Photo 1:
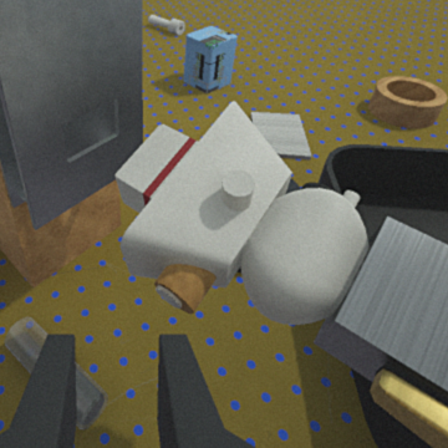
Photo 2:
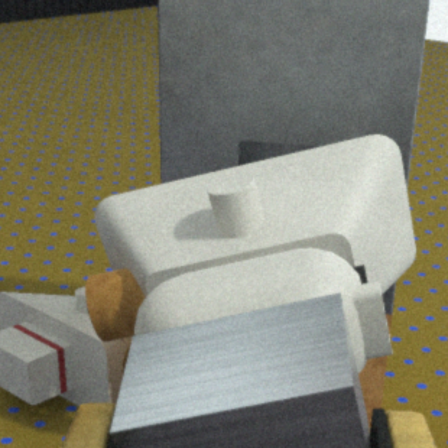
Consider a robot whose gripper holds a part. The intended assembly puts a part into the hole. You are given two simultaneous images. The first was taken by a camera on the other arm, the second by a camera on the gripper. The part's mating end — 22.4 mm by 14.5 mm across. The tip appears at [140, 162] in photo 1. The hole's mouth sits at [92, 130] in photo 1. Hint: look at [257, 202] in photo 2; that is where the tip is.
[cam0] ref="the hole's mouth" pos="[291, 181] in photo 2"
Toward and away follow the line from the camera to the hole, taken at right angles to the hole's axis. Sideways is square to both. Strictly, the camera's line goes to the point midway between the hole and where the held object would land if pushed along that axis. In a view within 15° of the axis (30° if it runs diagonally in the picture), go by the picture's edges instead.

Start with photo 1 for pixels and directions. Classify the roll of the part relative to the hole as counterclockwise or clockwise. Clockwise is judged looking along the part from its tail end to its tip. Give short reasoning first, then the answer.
Across its tip, its midline runs from [118, 187] to [161, 138]
Matched to the hole, that would run from [117, 181] to [161, 145]
So it's rolled about 15° counterclockwise
=> counterclockwise
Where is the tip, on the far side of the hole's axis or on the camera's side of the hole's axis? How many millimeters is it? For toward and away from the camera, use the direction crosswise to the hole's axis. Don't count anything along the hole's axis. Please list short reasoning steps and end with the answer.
Photo 1: tip at [140, 162], hole at [92, 130]
Photo 2: tip at [257, 202], hole at [291, 181]
Let g be the gap along the axis, d the offset away from photo 1's camera, and s the offset downward in photo 1
s ≈ 0.3 mm
In photo 1 it looks 17.2 mm out along the axis: 0.75 g + 0.66 d = 17.2
In photo 2 it looks -4.6 mm across the axis (right is positive): 0.85 d - 0.53 s = -4.6
Solving: g = 27.5 mm, d = -5.2 mm
=> camera's side, 5.2 mm
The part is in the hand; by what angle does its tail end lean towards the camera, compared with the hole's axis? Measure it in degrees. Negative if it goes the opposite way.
-9
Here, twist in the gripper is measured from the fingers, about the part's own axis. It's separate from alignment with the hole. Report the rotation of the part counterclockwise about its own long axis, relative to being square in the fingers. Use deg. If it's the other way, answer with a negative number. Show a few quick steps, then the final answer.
Across its tip, its midline runs from [118, 187] to [161, 138]
Square in the fingers, that would run from [117, 181] to [161, 145]
So it's rolled about 15° counterclockwise
=> 15
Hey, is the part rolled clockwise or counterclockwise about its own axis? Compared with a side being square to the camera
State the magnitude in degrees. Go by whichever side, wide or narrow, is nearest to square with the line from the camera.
clockwise, 26°
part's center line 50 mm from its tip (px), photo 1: [305, 255]
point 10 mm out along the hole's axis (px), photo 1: [111, 142]
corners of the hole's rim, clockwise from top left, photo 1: [62, 125], [117, 97], [119, 134], [67, 163]
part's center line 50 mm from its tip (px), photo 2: [253, 336]
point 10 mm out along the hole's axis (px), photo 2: [286, 195]
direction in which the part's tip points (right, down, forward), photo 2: [0.02, -0.57, 0.82]
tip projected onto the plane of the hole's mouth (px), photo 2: [275, 163]
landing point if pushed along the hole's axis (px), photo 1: [83, 125]
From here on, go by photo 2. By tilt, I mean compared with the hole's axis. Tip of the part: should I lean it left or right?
Right.
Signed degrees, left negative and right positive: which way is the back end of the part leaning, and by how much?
+9°
